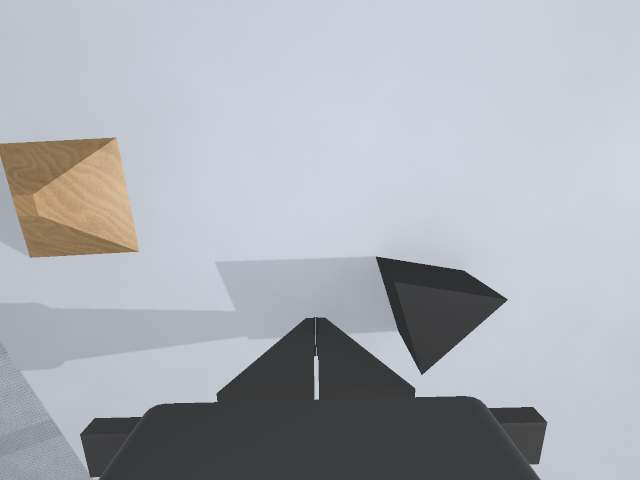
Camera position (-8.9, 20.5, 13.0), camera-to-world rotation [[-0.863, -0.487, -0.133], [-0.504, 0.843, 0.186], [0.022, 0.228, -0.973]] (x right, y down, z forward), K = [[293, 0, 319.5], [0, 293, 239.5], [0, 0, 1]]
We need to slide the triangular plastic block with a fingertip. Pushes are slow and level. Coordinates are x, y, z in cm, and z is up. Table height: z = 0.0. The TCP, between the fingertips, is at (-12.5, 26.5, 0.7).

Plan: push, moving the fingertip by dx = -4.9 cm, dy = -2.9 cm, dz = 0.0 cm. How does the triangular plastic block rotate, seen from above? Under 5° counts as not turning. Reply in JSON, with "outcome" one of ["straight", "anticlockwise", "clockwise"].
{"outcome": "anticlockwise"}
